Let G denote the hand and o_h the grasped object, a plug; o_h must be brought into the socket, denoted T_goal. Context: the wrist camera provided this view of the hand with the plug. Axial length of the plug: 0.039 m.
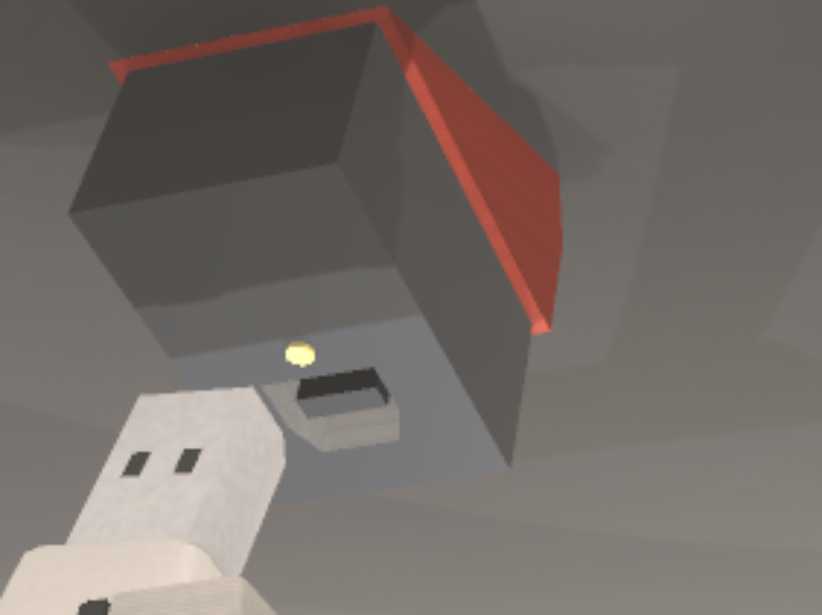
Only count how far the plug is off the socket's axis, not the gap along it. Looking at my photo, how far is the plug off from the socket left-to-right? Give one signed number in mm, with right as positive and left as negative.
-7 mm

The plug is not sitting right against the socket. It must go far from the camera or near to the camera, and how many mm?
Far from the camera, by 13 mm.

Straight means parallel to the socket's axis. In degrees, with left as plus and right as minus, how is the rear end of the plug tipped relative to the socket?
+6.3°

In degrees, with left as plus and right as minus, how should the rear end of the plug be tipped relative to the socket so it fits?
-6.3°

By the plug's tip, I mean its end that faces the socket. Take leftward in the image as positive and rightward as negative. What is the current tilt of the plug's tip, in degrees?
-6.3°
